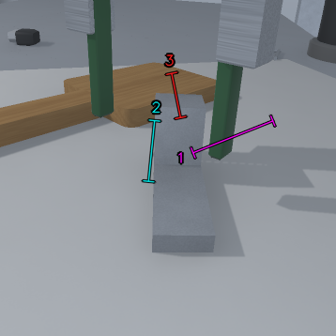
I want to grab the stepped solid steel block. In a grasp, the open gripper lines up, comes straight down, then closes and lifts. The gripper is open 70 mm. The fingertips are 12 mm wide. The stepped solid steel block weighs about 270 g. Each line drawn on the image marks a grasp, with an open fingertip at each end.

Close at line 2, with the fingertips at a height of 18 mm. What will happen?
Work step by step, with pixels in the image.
Open fingertips: (154, 120) and (148, 181)
Way in: clear.
The fingers overlap it by 24 mm from their tips.
Width at the pads: 20 mm
Once gripped, the pads press on it head-on.
Weight: about 270 g
Center of mass: (178, 159), 19 mm horizontally from the middle of where it's gripped
The pads can hold that.
Answer: It's held firmly, and lifts cleanly.
